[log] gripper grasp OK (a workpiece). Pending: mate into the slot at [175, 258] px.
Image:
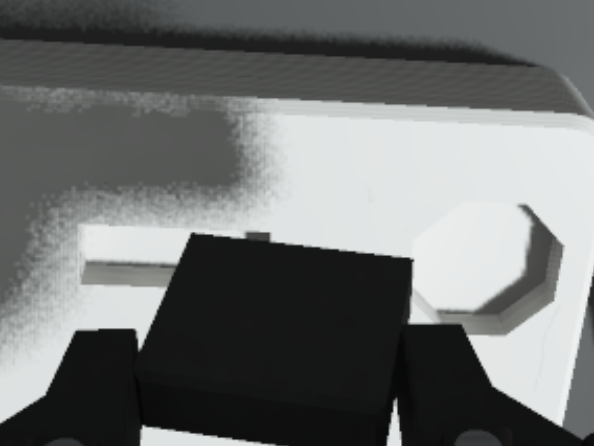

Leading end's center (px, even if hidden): (302, 268)
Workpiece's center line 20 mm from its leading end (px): (266, 387)
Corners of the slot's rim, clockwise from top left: (78, 224), (271, 232), (267, 291), (80, 284)
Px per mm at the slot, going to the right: 6.7
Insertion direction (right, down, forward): [-0.04, -0.44, 0.90]
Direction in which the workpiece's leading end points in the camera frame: [0.19, -0.60, 0.77]
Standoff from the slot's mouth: 29.0 mm
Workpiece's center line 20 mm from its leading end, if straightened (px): (309, 360)
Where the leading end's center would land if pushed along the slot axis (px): (295, 170)

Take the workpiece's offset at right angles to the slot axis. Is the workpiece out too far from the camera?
No

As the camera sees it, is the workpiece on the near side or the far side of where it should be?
the near side

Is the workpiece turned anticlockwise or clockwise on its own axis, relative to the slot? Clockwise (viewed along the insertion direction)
Anticlockwise

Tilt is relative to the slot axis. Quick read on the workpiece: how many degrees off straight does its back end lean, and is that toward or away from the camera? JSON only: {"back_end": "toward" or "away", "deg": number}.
{"back_end": "away", "deg": 12.6}

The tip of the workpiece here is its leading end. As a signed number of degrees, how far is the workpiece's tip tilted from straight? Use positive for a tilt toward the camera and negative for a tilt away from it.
+12.6°

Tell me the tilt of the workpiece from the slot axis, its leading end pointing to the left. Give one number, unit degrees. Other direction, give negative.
-12.6

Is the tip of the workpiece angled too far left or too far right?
Too far right
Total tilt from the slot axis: 17.7°
